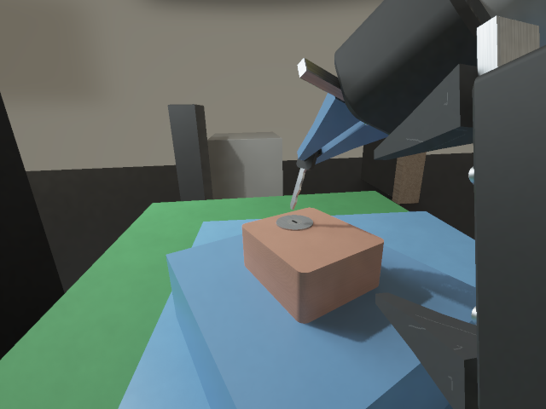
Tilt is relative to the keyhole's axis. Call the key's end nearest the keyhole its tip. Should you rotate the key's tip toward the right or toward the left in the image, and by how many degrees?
Toward the right, 16°
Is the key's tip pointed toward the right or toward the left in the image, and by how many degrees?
Toward the left, 16°
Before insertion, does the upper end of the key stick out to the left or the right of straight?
right
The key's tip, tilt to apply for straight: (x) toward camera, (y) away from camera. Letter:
y
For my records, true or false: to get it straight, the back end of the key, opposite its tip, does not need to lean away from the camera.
True
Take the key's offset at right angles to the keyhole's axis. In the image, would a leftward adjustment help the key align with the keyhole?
No
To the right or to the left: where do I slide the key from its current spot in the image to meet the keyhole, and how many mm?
To the right, 1.9 mm
